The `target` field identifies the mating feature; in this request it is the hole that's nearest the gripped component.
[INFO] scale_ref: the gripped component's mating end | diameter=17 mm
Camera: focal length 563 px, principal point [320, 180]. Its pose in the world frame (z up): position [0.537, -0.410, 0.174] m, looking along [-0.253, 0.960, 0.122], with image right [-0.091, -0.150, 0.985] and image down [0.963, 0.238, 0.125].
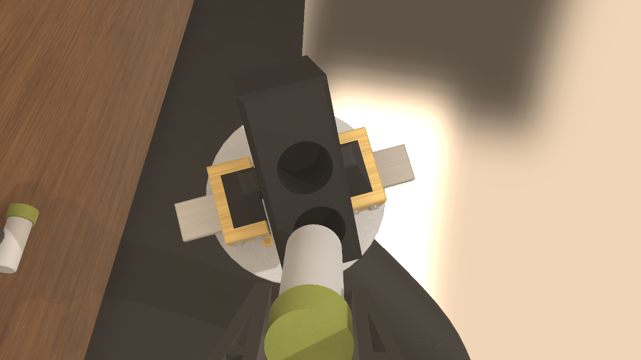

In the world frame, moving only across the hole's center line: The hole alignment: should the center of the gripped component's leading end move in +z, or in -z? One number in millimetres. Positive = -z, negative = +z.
-4.3
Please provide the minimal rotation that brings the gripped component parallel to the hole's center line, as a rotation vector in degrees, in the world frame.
[-10, -7, -1]
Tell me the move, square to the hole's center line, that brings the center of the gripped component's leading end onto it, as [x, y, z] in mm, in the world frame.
[0.0, 0.6, 4.3]
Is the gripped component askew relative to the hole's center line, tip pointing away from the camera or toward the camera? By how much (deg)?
Away, 5 degrees
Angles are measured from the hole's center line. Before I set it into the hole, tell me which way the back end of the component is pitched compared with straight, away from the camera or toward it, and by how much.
Toward the camera by 5°
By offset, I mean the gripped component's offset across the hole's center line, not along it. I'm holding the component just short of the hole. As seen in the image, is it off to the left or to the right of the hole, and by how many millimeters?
To the left, 3.6 mm
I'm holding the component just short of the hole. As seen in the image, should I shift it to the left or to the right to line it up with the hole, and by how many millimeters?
To the right, 3.6 mm
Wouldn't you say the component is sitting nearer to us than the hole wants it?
Yes
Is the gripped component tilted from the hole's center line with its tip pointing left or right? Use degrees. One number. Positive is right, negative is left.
11
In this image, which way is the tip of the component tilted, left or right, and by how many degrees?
Right, 11 degrees
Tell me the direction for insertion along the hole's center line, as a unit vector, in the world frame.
[-0.57, 0.81, -0.12]
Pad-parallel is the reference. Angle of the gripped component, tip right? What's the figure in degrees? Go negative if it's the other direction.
0
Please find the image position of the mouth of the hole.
[319, 231]
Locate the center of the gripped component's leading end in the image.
[313, 248]
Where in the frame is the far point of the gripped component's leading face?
[321, 268]
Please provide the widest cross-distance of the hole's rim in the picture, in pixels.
54 px
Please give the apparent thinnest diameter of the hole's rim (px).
47 px
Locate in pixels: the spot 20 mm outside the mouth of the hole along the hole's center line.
[332, 261]
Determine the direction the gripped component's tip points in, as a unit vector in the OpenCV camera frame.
[0.01, -0.36, 0.93]
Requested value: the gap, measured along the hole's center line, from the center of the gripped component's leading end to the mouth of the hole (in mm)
12.7 mm
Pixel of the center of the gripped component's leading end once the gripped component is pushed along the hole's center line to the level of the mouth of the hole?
[306, 229]
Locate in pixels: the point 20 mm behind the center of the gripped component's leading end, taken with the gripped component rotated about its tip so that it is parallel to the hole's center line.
[327, 283]
